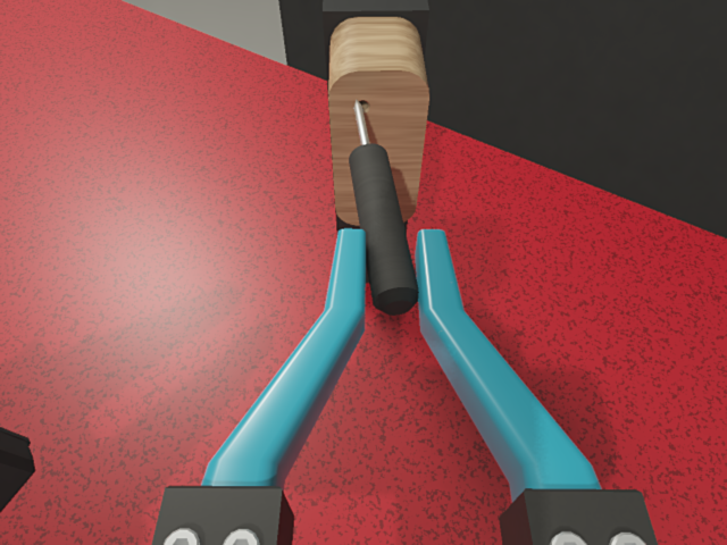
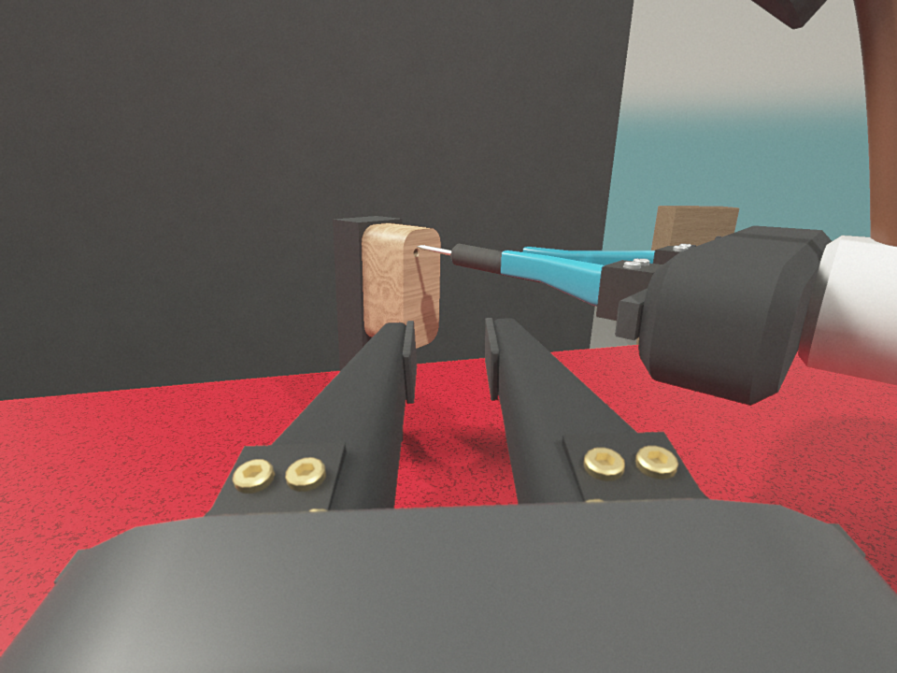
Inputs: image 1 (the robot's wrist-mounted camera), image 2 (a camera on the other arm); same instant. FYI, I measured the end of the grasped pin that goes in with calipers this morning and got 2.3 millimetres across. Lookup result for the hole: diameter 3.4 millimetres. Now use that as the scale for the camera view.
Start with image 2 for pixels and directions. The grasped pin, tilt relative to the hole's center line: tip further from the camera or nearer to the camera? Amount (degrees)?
Nearer, 7°

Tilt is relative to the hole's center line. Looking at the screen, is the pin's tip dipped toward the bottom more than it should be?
No

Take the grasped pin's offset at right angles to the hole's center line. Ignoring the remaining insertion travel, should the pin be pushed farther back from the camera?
Yes.

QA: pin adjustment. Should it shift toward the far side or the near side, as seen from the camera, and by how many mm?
Far side, 3 mm

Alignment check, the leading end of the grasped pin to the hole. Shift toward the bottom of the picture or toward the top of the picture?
Down

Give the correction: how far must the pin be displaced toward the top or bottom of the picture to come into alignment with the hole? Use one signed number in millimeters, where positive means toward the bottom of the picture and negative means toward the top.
+3 mm
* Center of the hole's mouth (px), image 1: (362, 106)
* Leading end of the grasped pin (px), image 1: (356, 99)
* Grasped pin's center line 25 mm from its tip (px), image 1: (369, 162)
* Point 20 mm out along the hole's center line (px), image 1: (364, 151)
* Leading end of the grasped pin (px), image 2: (416, 246)
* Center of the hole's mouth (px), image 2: (416, 252)
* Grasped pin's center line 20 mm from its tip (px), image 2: (450, 253)
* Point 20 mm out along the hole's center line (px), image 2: (447, 257)
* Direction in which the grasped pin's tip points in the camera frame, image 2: [-0.85, -0.25, 0.47]
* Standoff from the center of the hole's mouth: 2 mm
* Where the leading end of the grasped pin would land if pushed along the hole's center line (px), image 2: (414, 245)
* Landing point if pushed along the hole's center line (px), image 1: (356, 96)
